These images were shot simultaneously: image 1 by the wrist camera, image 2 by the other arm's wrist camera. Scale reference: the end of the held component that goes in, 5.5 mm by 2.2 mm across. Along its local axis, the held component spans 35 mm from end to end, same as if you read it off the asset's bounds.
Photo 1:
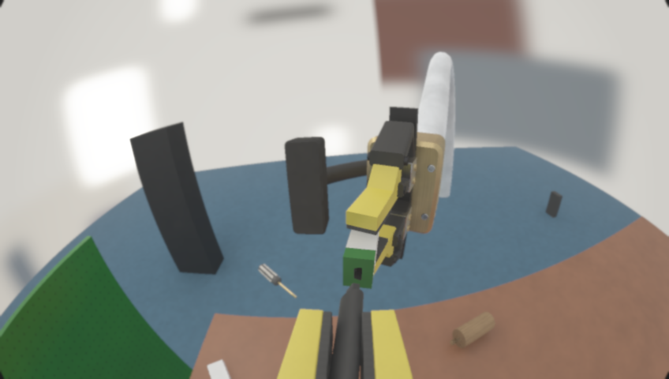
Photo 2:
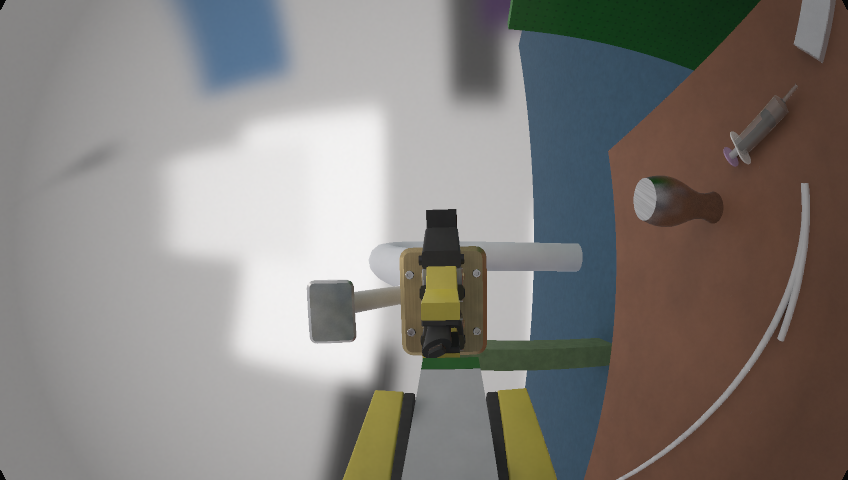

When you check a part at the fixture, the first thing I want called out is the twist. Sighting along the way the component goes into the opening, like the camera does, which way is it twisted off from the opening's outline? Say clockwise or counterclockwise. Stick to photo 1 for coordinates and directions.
clockwise

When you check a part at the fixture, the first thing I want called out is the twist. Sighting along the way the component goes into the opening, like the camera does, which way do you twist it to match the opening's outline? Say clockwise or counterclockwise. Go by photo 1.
counterclockwise

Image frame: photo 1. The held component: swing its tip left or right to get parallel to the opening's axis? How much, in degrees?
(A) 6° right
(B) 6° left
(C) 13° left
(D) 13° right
A

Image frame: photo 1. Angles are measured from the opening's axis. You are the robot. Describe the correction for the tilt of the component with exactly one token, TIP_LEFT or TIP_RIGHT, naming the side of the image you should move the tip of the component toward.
TIP_RIGHT

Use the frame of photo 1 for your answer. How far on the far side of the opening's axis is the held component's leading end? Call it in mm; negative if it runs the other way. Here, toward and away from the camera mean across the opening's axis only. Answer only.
-4.3
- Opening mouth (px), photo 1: (357, 273)
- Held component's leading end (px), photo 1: (352, 288)
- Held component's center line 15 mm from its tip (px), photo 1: (348, 326)
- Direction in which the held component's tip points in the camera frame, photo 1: [0.12, -0.37, 0.92]
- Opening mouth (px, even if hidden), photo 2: (450, 375)
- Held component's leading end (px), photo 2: (436, 354)
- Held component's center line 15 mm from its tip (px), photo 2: (437, 337)
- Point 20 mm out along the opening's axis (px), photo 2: (450, 342)
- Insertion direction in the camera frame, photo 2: [-0.08, 0.12, -0.99]
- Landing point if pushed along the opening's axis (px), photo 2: (434, 375)
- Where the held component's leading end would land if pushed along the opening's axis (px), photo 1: (358, 264)
